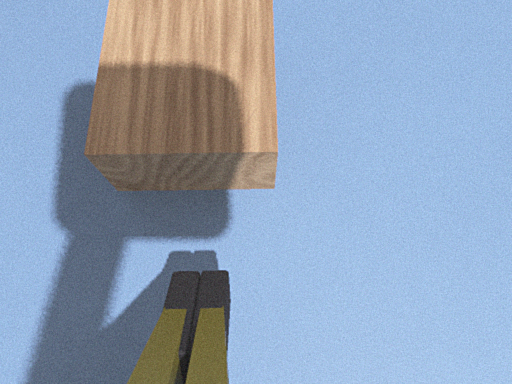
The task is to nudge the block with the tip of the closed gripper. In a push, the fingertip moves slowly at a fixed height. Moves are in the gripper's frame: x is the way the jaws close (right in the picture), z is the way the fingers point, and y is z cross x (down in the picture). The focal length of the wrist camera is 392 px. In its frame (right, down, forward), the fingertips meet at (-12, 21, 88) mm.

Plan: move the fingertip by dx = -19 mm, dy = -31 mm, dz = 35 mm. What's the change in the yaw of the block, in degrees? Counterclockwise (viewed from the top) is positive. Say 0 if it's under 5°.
-22
